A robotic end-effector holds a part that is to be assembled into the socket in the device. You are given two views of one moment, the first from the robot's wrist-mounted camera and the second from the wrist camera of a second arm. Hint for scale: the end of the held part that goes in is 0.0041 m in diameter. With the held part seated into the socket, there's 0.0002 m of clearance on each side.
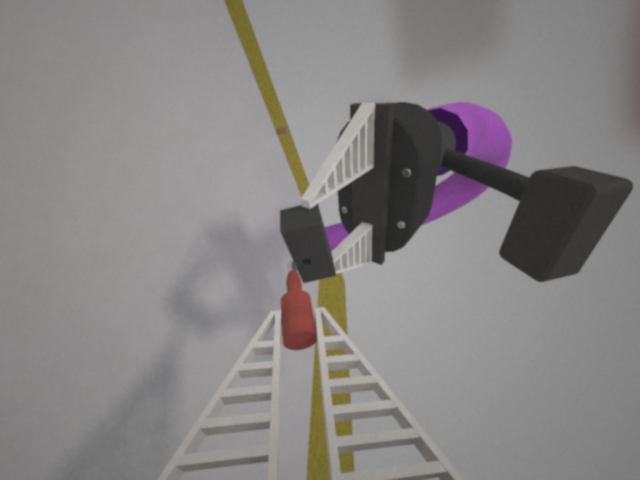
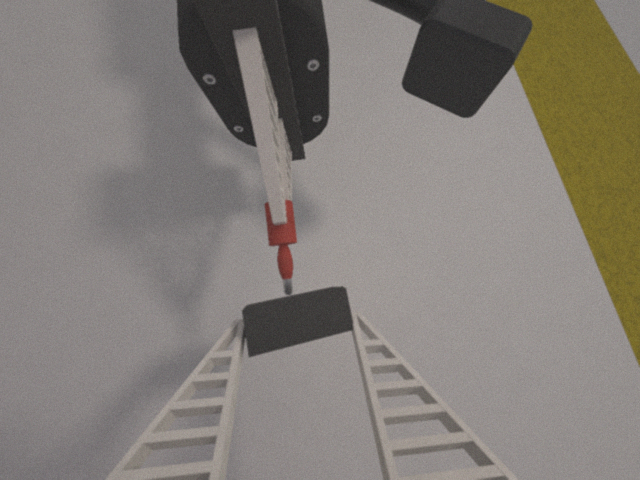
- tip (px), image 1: (291, 263)
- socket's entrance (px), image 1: (306, 262)
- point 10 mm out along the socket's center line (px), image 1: (308, 278)
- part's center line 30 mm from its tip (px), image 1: (297, 317)
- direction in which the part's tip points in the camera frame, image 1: [-0.16, -0.62, 0.77]
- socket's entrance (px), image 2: (285, 296)
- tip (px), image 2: (288, 294)
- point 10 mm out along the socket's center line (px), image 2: (281, 271)
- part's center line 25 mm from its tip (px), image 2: (282, 236)
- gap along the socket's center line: 0.4 mm
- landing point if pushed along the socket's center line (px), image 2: (289, 295)
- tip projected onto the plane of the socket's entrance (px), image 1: (291, 262)
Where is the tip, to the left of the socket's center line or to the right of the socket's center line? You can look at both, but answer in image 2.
right
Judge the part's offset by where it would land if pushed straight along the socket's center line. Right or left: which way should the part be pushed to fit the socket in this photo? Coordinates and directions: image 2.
It should be pushed to the left.
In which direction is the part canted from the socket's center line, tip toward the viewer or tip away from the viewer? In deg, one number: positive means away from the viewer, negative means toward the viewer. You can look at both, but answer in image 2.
3.2
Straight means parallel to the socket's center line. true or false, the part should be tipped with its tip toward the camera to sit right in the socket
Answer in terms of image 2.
true
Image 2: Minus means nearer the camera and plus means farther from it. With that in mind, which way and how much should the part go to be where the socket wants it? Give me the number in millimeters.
-7.0 mm
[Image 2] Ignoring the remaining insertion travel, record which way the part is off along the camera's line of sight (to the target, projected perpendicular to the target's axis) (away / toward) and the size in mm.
Away, 7.0 mm
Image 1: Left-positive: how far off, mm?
7.1 mm
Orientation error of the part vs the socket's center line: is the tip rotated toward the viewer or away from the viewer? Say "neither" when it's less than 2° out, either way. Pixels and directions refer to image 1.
away
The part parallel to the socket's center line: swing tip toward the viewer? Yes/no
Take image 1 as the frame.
yes
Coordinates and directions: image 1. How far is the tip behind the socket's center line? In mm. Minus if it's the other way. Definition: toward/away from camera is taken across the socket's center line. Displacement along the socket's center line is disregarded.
-0.4
